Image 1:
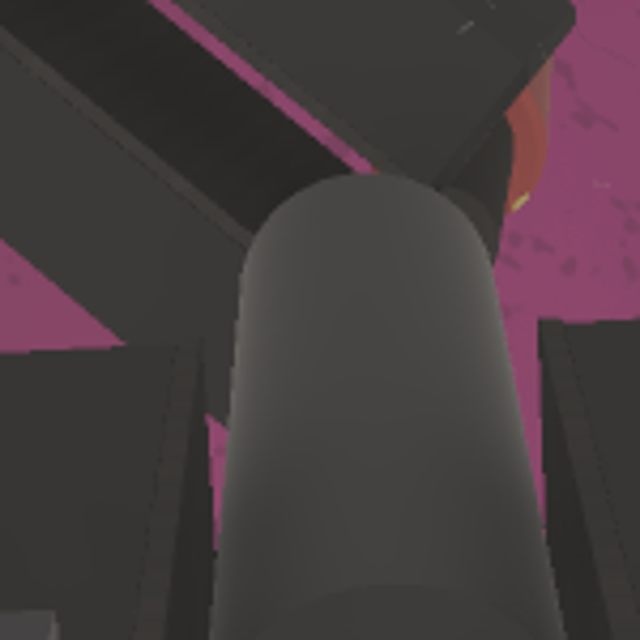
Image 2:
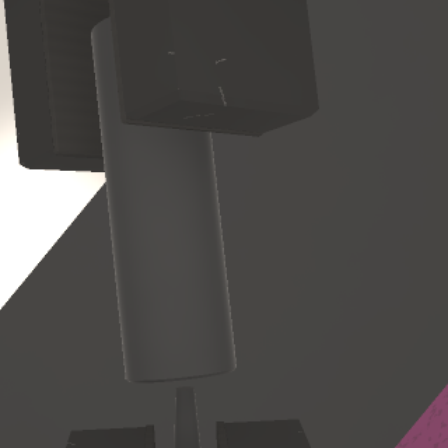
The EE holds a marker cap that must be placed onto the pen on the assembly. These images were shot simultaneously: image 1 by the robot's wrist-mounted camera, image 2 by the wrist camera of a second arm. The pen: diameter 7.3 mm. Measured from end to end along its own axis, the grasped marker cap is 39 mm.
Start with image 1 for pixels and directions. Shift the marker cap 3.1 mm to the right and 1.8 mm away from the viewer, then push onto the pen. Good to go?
No. Swing the marker cap's rear end 6° to the left, pivoting on its leading end. Then make that move, and slide it straight on.
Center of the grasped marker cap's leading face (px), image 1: (367, 291)
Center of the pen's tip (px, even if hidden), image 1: (424, 322)
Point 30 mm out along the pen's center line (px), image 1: (367, 638)
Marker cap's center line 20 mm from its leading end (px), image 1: (377, 481)
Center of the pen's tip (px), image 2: (184, 388)
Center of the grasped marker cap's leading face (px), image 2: (181, 375)
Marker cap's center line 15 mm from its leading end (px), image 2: (167, 241)
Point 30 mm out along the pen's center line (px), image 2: (174, 128)
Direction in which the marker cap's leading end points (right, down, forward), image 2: [0.10, 0.99, -0.05]
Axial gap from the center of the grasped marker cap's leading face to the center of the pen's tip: 2.2 mm
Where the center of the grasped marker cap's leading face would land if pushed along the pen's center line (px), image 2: (182, 394)
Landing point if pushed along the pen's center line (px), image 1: (371, 274)

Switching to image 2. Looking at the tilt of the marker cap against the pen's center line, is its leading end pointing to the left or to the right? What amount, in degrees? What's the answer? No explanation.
Right, 4°

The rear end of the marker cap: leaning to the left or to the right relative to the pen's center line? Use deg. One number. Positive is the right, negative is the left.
-4
